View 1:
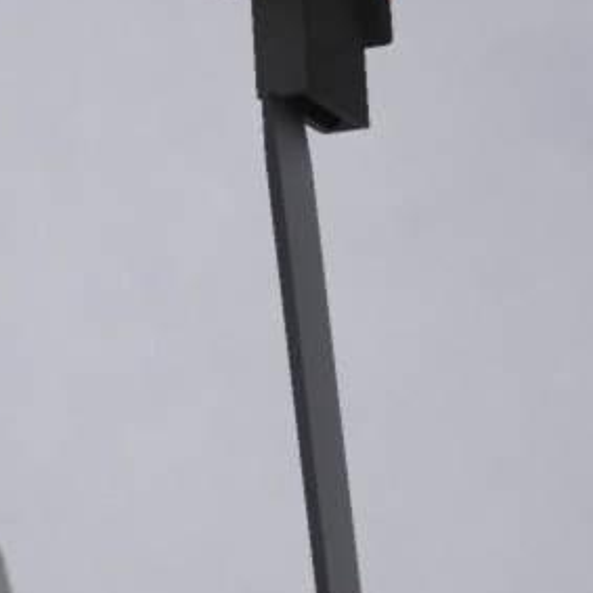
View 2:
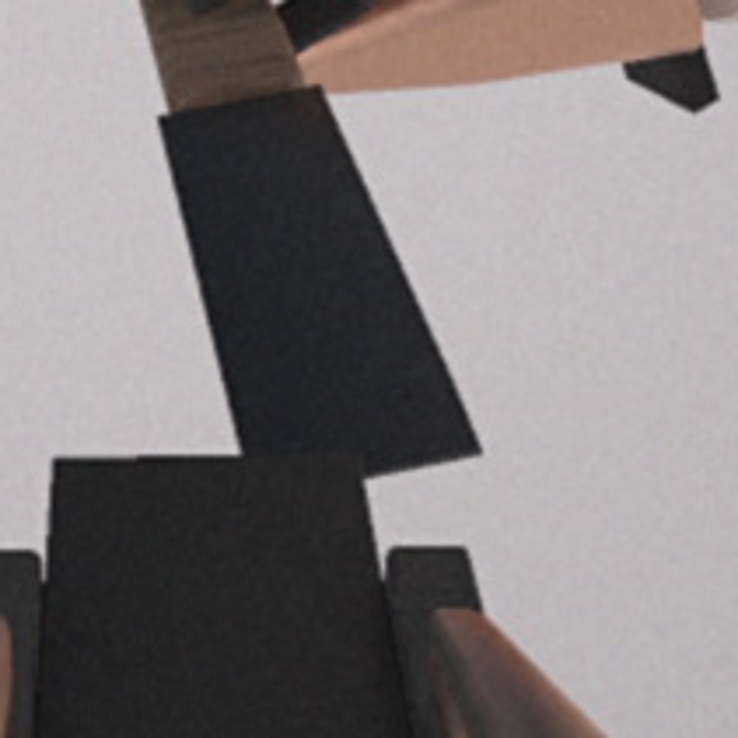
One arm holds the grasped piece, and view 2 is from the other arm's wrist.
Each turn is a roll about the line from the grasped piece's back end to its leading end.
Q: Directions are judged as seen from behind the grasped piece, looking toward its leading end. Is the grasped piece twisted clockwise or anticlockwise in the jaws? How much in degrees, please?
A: 12° anticlockwise
